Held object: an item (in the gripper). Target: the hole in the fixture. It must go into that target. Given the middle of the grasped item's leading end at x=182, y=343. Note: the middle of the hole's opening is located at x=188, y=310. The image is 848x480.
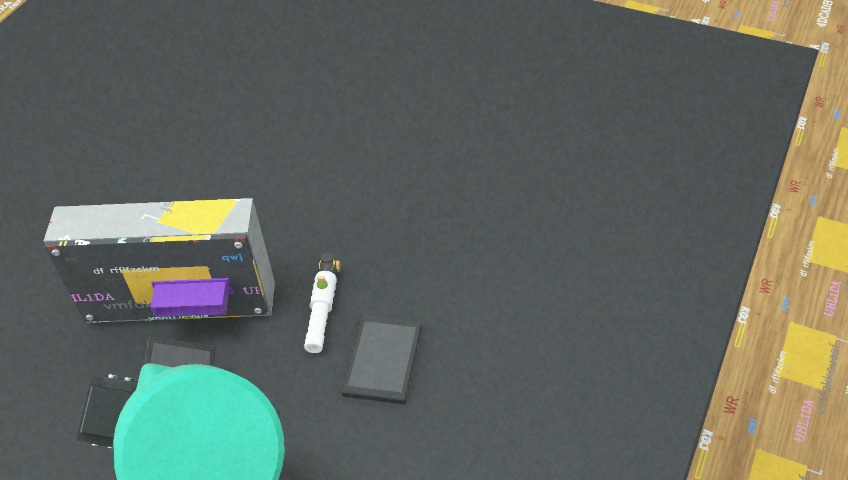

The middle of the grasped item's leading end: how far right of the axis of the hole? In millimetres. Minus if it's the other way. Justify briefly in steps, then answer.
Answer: Leading end at x=182, y=343, hole at x=188, y=310
Gap along the axis ≈ 24.6 mm
Pushed straight in, it lands at x=188, y=310
Its miss has a component of 0.2 px left
Scale that way ≈ 1.63 px/mm
Offset = 0.2 / 1.63 = 0.1 mm
=> -0.1

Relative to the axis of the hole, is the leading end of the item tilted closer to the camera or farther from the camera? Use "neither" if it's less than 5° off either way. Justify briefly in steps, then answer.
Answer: If it were straight, the item would be seen about 56° from end-on
It's seen about 55° from end-on
Its back end leans 56 - 55 = 1° closer to the camera, so its leading end points farther from the camera
=> neither

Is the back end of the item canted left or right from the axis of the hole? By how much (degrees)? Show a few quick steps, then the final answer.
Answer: Leading end at x=182, y=343
10 mm back along its center line: x=180, y=356
If it were straight, that would be at x=179, y=356
The difference has a component of 0.8 px right
At about 1.7 px/mm, that's 0.8 / 1.7 = 0.5 mm
Its back end leans asin(0.5 / 10) = 3° that way, so its leading end points left
=> 3° right

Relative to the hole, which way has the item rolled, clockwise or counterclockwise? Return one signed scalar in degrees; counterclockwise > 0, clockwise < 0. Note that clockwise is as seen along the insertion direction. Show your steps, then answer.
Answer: Across its leading end, its midline runs from x=149, y=338 to x=213, y=348
Matched to the hole, that would run from x=150, y=345 to x=213, y=340
So it's rolled about 24° clockwise
=> -24

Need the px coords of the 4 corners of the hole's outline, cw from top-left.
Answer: x=154, y=308, x=219, y=306, x=222, y=313, x=157, y=315

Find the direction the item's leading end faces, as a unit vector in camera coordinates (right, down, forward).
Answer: [-0.06, -0.75, 0.65]

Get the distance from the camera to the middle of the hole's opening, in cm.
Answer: 62.7 cm
